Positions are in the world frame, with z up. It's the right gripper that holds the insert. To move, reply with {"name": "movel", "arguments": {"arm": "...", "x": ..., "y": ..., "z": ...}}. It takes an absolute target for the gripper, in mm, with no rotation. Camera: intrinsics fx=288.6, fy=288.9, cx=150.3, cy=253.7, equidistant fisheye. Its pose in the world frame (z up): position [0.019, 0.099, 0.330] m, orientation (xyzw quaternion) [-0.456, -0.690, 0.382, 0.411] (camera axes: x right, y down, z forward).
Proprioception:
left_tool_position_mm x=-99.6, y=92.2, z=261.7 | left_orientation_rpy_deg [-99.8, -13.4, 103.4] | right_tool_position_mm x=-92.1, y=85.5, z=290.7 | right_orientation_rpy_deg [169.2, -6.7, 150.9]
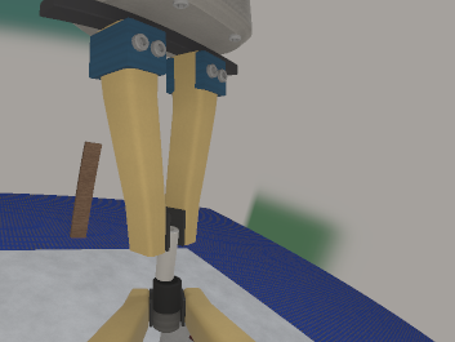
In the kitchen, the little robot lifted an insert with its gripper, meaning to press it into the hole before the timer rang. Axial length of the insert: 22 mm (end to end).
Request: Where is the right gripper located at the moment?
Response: x=-92.1, y=85.5, z=290.7
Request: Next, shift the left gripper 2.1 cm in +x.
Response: {"name": "movel", "arguments": {"arm": "left", "x": -78.6, "y": 92.2, "z": 261.7}}
